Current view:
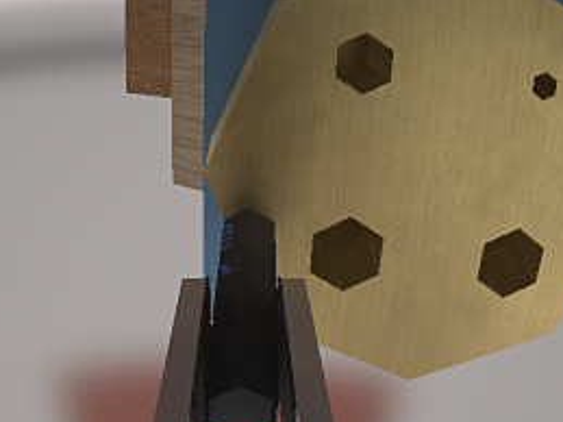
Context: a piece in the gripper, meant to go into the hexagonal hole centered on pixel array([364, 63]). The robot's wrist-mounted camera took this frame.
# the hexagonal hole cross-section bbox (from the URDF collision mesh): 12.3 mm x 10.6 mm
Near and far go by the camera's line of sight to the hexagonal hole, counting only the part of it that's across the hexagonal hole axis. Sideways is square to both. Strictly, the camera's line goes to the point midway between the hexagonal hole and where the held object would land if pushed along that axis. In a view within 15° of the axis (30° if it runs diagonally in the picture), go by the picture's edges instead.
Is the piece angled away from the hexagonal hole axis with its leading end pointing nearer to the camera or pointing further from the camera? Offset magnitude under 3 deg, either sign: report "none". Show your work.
Leading end at (249, 232)
50 mm back along its center line: (241, 408)
If it were straight, that would be at (252, 375)
The difference has a component of 30.8 px further from the camera
At about 6.12 px/mm, that's 30.8 / 6.12 = 5.0 mm
Its tail end leans asin(5.0 / 50) = 6° that way, so its leading end points nearer to the camera
So: nearer

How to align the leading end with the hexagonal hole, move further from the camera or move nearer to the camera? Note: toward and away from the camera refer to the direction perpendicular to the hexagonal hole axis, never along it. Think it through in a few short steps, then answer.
Leading end at (249, 232), hexagonal hole at (364, 63)
Gap along the axis ≈ 0.7 mm
Pushed straight in, it lands at (249, 230)
Its miss has a component of 122.1 px further from the camera
Scale that way ≈ 4.95 px/mm
Offset = 122.1 / 4.95 = 24.7 mm
So: nearer

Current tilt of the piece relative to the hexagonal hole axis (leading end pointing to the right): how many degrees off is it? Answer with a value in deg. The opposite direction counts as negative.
4

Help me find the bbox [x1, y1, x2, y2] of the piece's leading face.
[228, 211, 270, 252]

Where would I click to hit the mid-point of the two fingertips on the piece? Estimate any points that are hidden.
(243, 316)

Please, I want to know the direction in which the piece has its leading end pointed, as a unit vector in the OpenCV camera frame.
[0.03, -0.63, 0.78]
